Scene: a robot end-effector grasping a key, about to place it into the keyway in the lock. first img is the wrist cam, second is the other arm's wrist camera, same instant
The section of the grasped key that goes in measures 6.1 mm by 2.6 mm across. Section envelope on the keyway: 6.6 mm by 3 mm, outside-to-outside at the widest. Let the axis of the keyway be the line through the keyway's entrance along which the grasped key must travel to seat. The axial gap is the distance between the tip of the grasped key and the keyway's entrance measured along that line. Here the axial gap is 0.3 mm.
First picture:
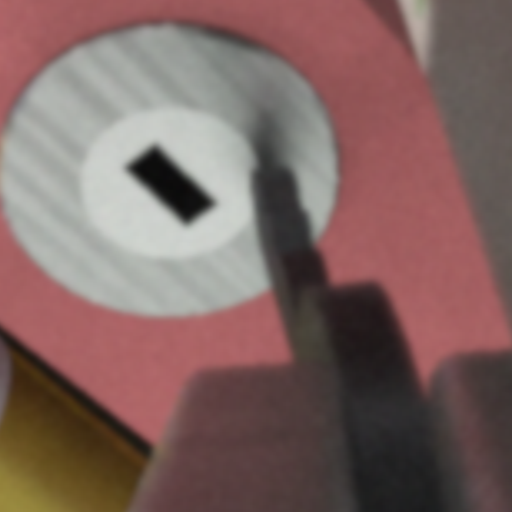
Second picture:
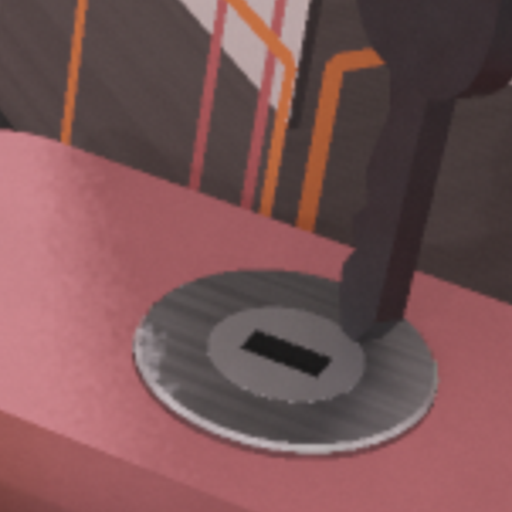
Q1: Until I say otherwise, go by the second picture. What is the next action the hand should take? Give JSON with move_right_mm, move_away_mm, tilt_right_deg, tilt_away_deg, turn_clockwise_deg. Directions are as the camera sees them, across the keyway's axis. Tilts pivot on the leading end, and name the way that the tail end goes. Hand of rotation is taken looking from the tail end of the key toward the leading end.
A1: {"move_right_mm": -5.3, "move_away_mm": -3.9, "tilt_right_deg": -1, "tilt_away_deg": -6, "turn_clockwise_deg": -37}
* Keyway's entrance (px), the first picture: (171, 185)
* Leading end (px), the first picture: (267, 179)
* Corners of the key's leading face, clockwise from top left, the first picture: (248, 170), (285, 165), (286, 189), (250, 193)
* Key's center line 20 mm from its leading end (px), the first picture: (322, 349)
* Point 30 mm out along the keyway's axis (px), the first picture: (188, 503)
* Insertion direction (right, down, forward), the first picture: [-0.10, -0.64, 0.76]
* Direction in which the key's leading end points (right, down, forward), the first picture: [-0.18, -0.57, 0.80]
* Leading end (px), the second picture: (361, 334)
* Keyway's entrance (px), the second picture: (286, 353)
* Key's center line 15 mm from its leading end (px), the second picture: (400, 163)
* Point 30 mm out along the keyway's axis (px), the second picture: (349, 15)
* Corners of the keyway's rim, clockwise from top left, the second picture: (255, 329), (333, 358), (317, 378), (239, 348)
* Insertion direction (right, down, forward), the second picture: [-0.03, 0.76, 0.65]
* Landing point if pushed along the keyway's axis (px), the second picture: (360, 337)
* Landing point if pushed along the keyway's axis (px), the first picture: (267, 177)
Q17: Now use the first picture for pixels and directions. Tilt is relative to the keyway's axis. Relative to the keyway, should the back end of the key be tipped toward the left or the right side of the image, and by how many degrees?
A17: Toward the left side, 5 degrees
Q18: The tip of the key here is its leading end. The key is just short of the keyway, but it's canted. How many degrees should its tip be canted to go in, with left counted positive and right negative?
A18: -5°
